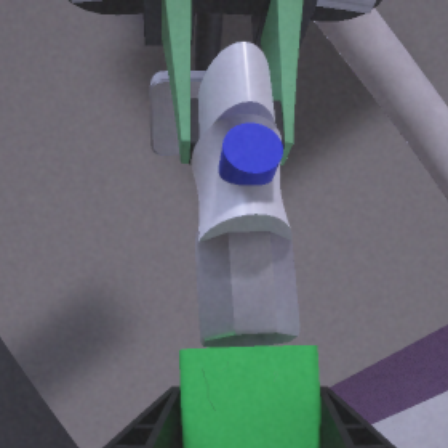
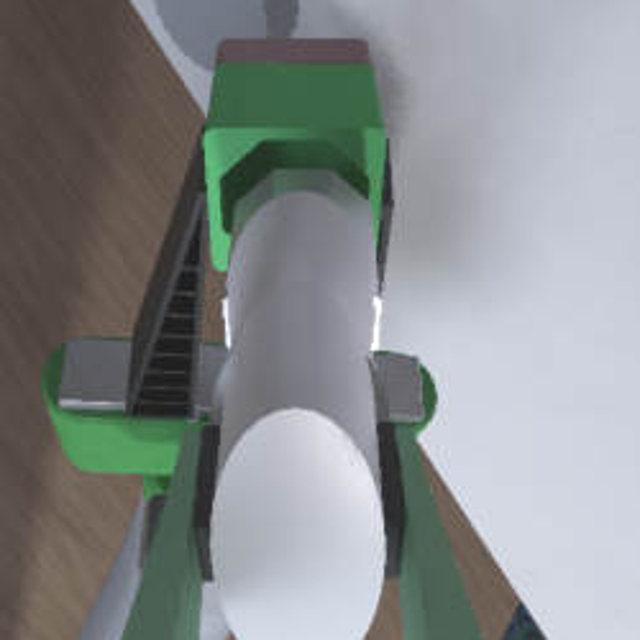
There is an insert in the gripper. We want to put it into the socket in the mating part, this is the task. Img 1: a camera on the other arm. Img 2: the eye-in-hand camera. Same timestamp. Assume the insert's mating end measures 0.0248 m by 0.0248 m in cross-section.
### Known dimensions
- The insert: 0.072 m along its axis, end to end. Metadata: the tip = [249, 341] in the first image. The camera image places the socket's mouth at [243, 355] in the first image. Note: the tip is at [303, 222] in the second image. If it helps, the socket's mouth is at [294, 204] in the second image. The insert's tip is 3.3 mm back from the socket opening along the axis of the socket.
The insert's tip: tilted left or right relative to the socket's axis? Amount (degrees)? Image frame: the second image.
Right, 1°

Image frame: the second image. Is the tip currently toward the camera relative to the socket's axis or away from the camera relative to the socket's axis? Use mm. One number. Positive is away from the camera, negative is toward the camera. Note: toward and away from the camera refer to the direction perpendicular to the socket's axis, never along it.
+1.8

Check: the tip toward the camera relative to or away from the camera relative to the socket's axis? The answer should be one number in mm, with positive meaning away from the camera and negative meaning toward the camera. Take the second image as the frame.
+1.8

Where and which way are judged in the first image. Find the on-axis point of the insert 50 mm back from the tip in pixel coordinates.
[236, 166]

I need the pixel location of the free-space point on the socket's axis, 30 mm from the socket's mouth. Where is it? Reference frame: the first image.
[237, 245]

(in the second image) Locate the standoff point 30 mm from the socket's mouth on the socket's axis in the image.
[296, 310]

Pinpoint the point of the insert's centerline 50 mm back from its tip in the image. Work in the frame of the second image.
[300, 428]

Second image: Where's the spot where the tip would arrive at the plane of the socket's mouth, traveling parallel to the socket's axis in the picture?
[303, 212]

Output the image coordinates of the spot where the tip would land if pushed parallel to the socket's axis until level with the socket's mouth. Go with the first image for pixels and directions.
[250, 354]

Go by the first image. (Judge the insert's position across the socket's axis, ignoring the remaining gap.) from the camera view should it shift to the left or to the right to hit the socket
to the left

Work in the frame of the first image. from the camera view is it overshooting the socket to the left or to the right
to the right
